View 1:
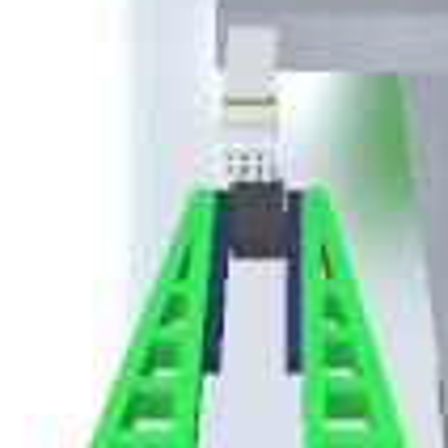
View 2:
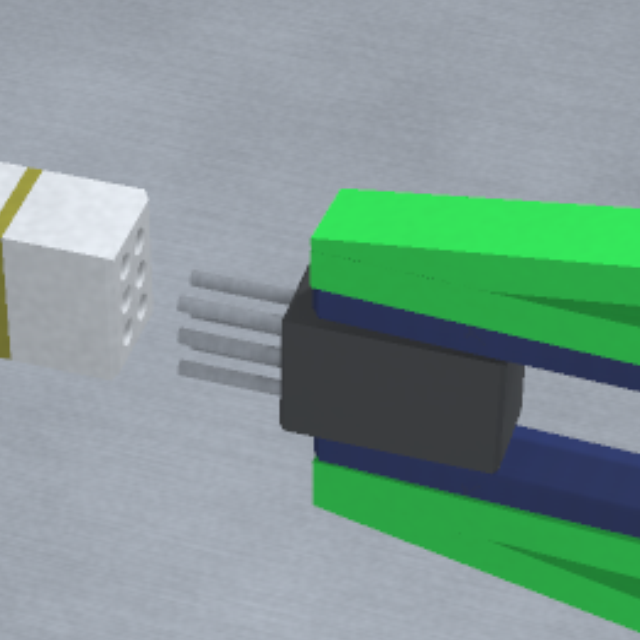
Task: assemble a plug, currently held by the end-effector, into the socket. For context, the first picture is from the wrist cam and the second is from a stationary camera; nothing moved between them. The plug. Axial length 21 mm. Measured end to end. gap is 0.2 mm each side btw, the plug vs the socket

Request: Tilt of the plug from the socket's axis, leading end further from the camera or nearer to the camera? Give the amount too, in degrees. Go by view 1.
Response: Further, 1.7°

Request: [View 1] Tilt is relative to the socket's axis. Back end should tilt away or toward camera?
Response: away

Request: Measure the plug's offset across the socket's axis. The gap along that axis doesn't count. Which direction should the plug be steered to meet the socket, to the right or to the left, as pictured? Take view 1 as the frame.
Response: It should be steered to the left.

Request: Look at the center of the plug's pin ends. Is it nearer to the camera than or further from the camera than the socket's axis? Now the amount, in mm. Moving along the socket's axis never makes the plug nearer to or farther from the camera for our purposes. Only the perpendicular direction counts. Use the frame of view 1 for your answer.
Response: Nearer, 0.4 mm

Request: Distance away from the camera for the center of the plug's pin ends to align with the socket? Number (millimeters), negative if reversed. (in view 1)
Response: 0.4
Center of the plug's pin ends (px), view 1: x=258, y=173
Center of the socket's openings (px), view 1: x=245, y=163
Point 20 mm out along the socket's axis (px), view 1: x=241, y=234
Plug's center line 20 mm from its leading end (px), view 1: x=258, y=243
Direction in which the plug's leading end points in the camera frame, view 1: [-0.03, -0.53, 0.85]
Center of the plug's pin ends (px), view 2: x=186, y=322
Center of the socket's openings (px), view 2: x=133, y=286
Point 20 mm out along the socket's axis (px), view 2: x=450, y=349
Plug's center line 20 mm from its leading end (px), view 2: x=504, y=387
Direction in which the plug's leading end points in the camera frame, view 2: [-0.95, -0.21, 0.23]
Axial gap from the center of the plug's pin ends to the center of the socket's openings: 3.2 mm
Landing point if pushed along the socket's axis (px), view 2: x=136, y=312
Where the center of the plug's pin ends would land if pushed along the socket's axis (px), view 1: x=259, y=162

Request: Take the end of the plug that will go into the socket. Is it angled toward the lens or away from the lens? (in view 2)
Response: Toward the lens

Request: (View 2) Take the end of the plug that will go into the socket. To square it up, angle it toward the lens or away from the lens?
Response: Away from the lens
